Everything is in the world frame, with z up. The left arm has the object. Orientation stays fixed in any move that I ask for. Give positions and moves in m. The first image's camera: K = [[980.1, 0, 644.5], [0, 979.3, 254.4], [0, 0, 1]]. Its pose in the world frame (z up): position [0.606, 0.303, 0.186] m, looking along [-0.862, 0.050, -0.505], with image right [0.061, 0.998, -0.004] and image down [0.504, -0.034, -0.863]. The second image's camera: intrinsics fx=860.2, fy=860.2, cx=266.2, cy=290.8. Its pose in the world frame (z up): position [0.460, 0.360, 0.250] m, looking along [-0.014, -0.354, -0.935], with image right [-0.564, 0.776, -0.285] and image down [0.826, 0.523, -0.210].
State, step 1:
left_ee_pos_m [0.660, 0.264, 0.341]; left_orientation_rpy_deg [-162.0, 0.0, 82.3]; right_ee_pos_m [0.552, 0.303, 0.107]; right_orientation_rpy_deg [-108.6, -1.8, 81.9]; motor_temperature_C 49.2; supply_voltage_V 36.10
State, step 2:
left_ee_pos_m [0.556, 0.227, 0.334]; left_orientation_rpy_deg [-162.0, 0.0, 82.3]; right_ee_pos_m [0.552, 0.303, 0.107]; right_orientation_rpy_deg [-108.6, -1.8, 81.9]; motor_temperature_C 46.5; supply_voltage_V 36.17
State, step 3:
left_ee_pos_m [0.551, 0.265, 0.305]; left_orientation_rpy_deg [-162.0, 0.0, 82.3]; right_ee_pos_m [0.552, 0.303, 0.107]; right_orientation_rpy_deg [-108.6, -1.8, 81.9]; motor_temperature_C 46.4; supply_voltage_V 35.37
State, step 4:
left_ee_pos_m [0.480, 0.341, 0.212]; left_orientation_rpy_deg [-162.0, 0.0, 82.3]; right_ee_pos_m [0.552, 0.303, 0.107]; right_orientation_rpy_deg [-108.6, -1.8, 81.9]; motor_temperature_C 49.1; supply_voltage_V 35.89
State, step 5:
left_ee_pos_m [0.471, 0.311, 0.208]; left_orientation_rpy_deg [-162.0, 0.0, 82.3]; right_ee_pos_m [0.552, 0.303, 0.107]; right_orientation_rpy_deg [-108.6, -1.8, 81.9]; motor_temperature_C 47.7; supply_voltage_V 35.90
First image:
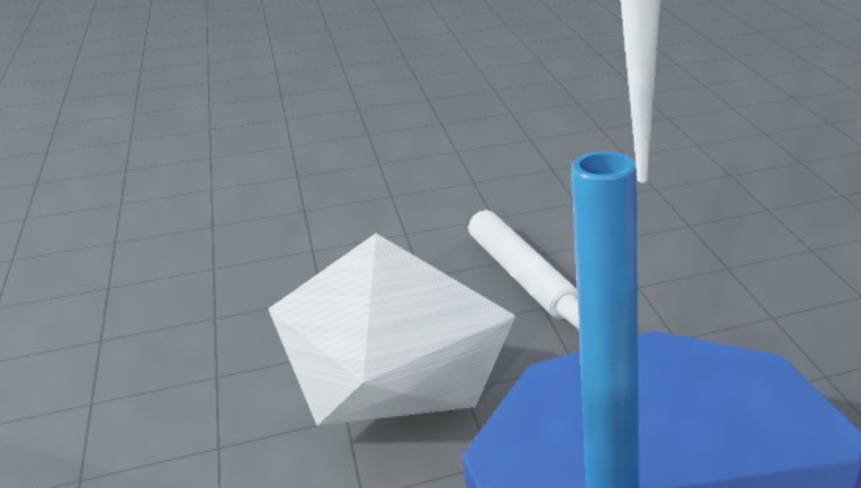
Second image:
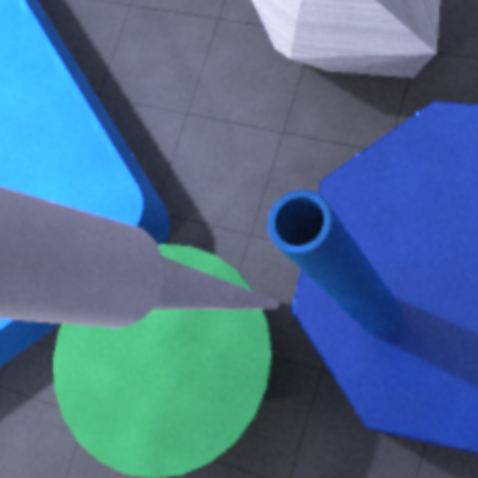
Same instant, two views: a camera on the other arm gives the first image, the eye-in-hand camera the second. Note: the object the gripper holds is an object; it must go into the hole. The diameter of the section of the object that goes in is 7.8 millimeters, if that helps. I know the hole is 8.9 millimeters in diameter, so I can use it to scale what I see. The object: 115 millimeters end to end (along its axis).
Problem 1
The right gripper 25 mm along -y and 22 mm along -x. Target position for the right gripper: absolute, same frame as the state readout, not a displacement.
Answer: [0.530, 0.278, 0.107]
